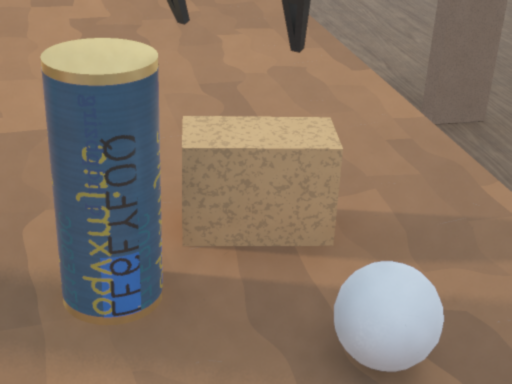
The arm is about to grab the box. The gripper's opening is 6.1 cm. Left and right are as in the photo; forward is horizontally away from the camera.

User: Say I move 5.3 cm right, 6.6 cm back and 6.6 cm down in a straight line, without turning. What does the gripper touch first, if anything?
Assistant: Nothing
